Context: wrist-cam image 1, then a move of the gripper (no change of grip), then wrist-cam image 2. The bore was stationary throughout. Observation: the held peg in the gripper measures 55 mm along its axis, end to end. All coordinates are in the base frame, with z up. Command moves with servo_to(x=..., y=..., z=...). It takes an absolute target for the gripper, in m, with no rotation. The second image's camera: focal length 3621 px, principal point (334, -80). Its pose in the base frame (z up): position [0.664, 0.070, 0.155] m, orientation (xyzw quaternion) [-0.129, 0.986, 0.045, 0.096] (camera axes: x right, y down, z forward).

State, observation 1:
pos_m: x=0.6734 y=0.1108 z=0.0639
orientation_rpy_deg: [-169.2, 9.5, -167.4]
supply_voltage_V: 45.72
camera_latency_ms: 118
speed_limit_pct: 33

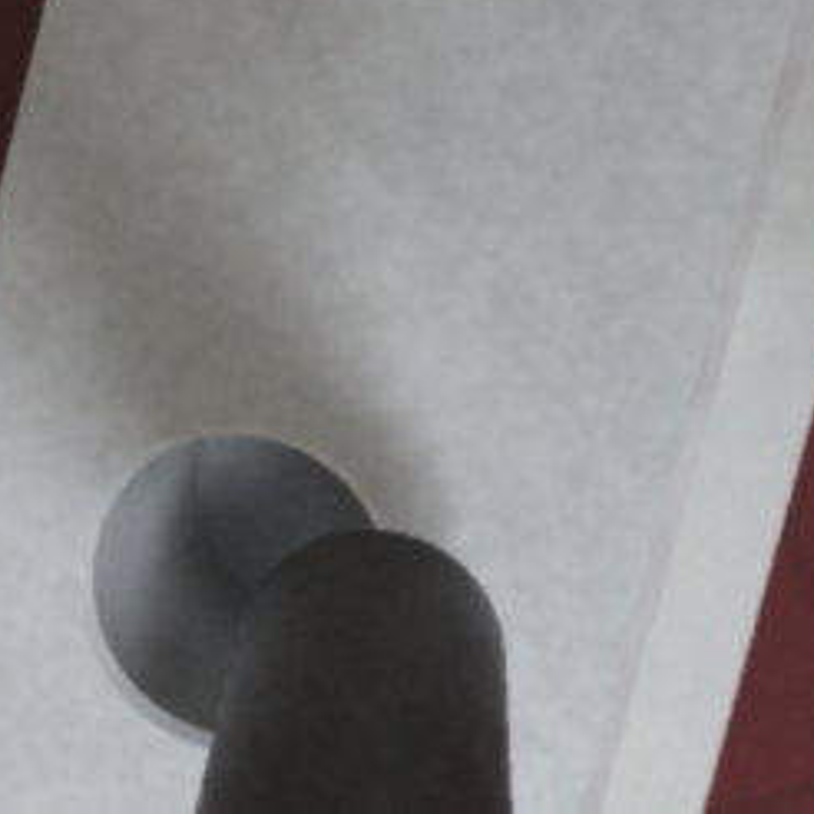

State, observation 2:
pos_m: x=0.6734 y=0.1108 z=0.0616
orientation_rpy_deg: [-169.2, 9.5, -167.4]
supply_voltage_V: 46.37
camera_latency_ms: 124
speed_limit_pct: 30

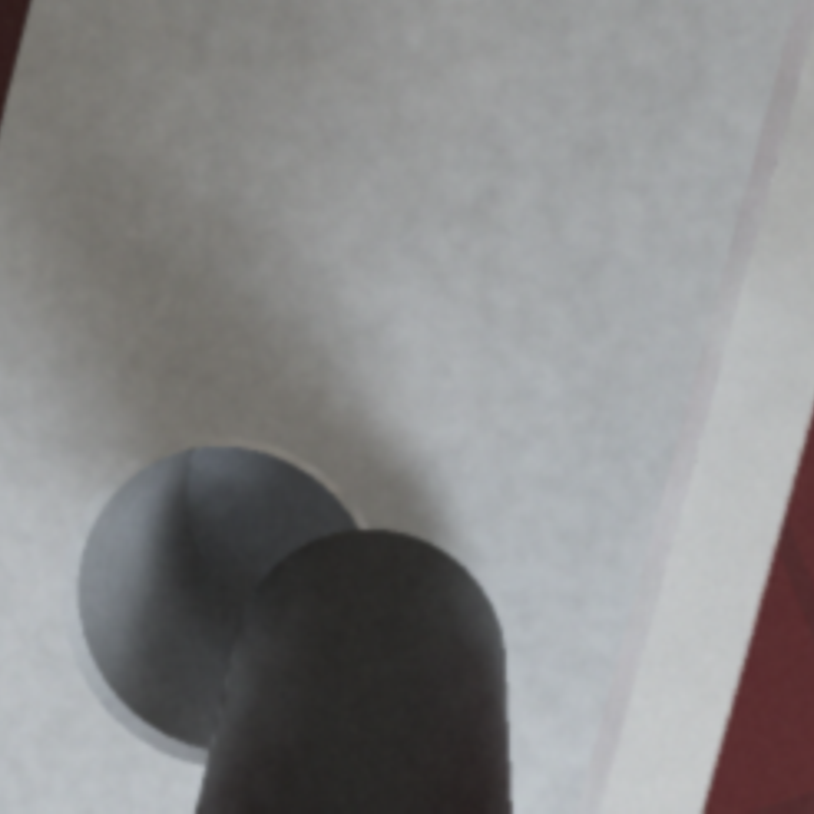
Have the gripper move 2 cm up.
servo_to(x=0.6734, y=0.1108, z=0.0816)
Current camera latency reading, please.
124 ms
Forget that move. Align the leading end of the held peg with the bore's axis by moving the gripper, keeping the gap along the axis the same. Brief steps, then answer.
Now at x=0.6734 y=0.1108 z=0.0616
Move by x=0.0072 y=0.0015 z=0.0000
x: 0.6734 + 0.0072 = 0.6806
y: 0.1108 + 0.0015 = 0.1123
z: 0.0616 + 0.0000 = 0.0616
Final answer: servo_to(x=0.6806, y=0.1123, z=0.0616)
